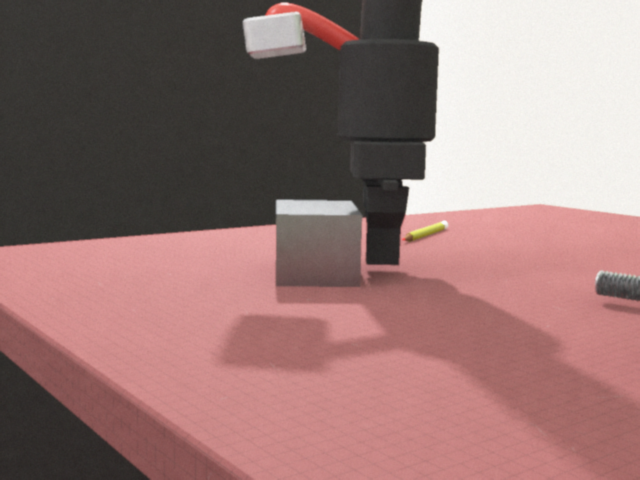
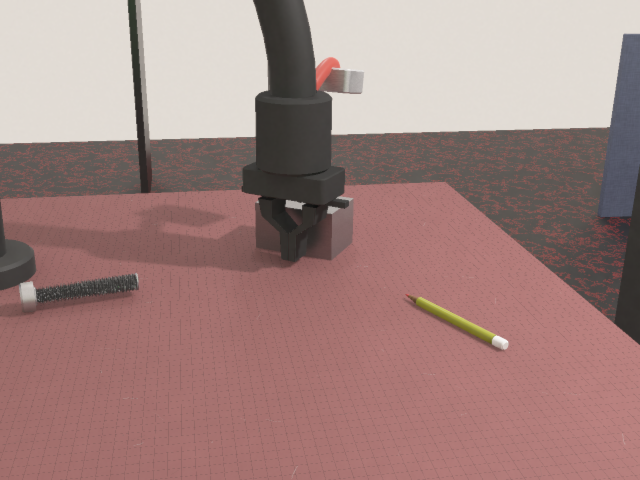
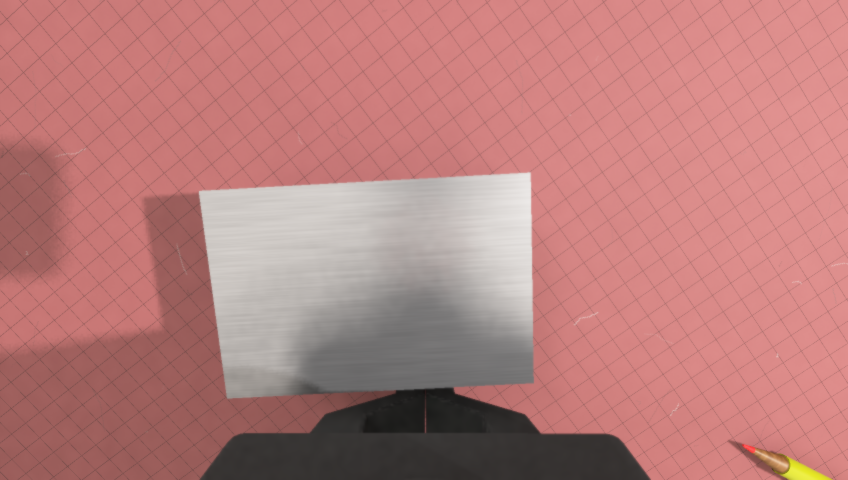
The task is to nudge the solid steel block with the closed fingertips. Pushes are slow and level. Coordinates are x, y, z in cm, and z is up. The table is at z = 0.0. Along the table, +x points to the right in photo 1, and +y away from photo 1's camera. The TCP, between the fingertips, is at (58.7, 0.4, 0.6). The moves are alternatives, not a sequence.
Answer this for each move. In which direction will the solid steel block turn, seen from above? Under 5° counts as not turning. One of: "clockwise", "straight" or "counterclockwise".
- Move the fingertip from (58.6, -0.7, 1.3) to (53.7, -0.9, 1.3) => straight
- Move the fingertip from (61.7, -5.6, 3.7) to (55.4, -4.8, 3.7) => clockwise
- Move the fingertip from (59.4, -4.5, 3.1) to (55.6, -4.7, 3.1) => clockwise
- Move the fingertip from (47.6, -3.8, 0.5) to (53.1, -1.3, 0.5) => straight
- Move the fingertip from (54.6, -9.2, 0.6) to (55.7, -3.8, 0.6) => counterclockwise
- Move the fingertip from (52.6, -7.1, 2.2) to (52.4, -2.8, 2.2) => clockwise
